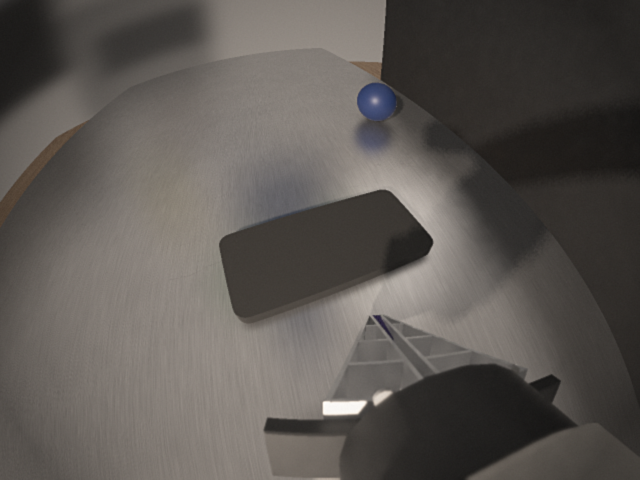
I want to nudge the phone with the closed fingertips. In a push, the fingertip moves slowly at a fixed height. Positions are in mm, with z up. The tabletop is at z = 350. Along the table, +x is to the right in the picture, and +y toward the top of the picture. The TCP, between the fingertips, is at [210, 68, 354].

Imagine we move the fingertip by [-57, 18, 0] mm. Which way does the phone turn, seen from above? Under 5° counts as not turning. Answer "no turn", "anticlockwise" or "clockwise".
clockwise

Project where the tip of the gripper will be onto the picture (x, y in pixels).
[278, 295]

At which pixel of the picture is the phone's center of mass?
[327, 245]

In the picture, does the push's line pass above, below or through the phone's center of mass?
Below it
